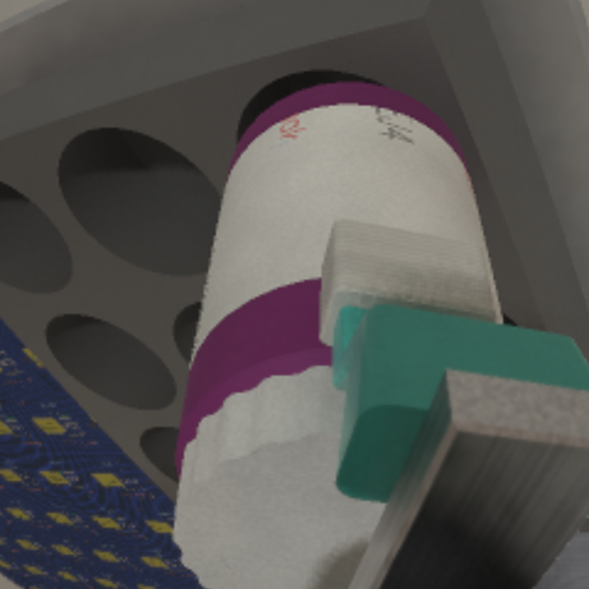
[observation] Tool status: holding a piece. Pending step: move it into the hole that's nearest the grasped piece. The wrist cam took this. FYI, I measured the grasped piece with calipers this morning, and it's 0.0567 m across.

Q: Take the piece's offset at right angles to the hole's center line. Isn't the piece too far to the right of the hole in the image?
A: Yes
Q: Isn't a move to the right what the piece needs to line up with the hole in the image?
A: No
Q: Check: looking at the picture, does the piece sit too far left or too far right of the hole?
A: Too far right
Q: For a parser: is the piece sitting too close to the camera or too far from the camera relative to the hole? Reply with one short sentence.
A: It is too close to the camera.
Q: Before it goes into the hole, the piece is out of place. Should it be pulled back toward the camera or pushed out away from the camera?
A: Pushed out
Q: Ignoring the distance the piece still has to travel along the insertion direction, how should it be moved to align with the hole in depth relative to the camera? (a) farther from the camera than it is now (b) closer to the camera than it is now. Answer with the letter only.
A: a
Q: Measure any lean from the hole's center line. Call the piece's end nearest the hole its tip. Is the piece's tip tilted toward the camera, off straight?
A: No.
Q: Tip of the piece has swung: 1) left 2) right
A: 1
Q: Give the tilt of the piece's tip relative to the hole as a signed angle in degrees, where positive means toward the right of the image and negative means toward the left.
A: -13.5°
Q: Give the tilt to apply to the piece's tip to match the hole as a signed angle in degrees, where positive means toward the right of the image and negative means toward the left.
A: +13.5°
